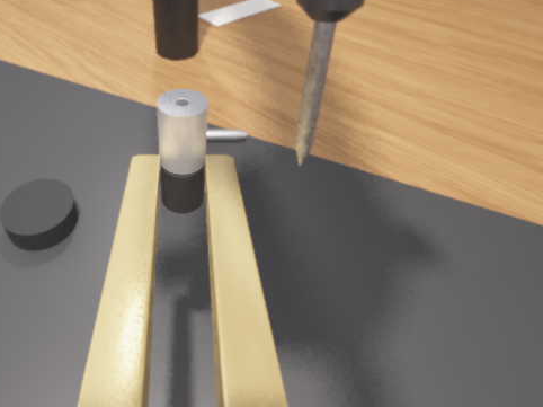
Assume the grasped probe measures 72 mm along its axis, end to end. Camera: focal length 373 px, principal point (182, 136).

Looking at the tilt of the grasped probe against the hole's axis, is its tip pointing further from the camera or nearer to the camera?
Nearer

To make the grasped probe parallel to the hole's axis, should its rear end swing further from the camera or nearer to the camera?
Nearer

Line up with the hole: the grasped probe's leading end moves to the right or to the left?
Left

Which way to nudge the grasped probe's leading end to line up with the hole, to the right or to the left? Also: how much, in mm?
23.6 mm left

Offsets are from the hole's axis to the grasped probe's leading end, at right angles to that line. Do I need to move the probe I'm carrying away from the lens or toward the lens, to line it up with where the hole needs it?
I need to move it away from the lens.

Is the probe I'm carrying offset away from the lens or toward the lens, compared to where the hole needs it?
It's offset toward the lens.

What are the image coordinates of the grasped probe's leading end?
(300, 165)

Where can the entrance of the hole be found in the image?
(182, 102)

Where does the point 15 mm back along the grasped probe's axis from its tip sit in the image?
(315, 80)

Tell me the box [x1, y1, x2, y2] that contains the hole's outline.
[175, 98, 189, 105]

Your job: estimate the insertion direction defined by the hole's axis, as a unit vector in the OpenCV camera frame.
[0.00, 0.79, 0.61]

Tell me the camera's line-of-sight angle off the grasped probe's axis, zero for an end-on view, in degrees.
54

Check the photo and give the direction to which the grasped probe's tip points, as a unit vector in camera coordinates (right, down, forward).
[0.03, 0.84, 0.54]

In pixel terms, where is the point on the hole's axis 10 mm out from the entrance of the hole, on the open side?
(182, 63)

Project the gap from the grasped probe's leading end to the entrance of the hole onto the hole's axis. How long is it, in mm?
6.5 mm

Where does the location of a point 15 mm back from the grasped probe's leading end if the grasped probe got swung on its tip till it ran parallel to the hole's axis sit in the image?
(320, 84)

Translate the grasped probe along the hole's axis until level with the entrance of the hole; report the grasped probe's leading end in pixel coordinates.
(293, 192)

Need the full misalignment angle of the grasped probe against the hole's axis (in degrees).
5
